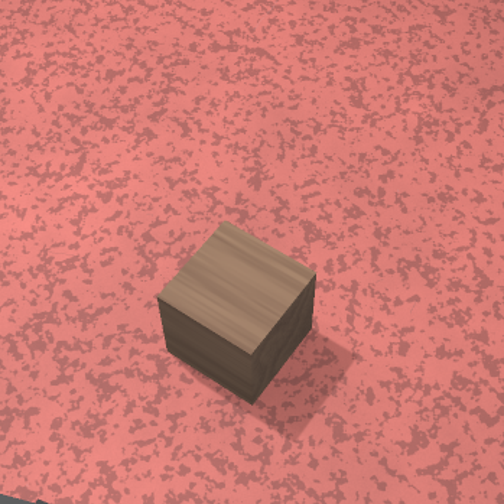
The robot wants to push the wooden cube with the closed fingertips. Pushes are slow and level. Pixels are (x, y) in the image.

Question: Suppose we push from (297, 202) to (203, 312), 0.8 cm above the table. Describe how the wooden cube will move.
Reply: It slides, and turns counterclockwise by about 50° (seen from above).
